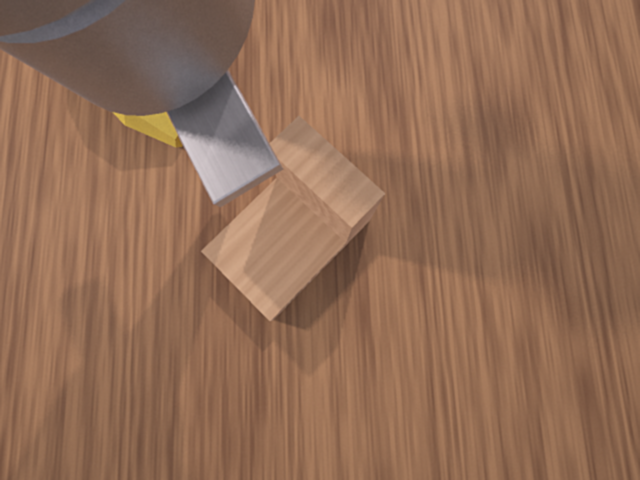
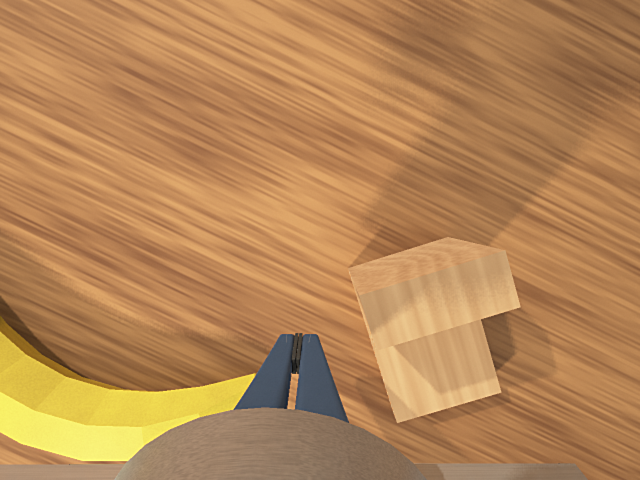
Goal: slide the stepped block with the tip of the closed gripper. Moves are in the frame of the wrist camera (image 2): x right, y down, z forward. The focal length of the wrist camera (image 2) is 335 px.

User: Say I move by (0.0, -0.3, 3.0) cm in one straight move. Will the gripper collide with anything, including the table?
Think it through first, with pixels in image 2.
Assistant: Path of the gripper's tip: (299, 340) to (303, 316)
Height above the table: 4.0 cm to 0.9 cm
Nothing is in the way.
Answer: No
